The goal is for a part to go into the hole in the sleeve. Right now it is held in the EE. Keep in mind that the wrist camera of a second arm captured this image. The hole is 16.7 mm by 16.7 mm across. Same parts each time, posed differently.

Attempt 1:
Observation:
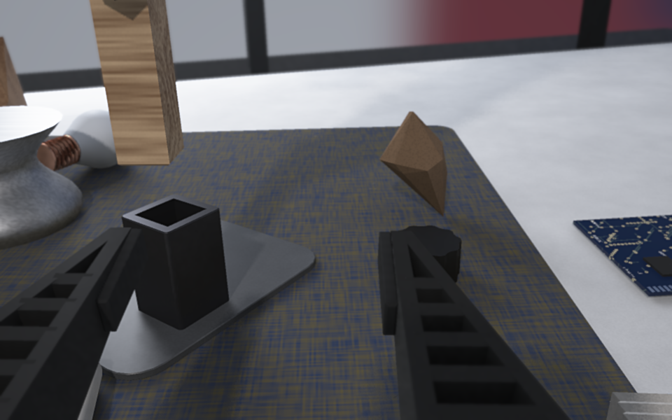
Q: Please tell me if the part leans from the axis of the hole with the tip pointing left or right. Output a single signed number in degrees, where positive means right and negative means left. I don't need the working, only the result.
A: 0

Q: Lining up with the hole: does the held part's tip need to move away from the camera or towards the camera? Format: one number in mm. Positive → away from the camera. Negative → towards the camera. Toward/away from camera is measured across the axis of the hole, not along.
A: 8.3

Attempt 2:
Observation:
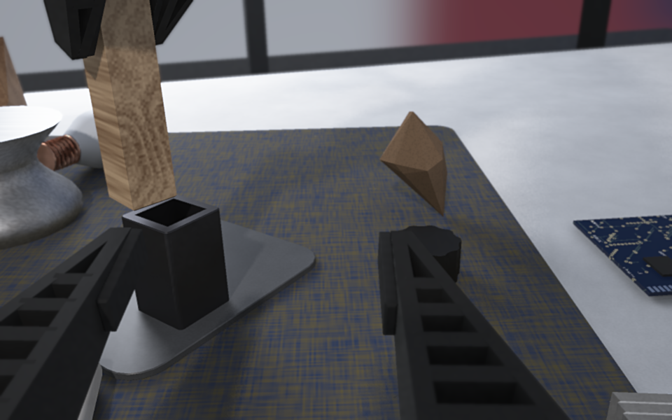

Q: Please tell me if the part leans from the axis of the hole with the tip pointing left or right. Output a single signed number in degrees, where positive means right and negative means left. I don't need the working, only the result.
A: 0

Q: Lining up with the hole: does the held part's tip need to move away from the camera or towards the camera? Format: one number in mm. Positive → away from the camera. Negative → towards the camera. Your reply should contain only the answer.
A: 0.7

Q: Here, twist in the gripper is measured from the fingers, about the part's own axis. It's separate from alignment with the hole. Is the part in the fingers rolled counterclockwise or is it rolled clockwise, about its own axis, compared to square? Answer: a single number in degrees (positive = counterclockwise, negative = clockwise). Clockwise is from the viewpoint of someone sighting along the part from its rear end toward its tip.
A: -9
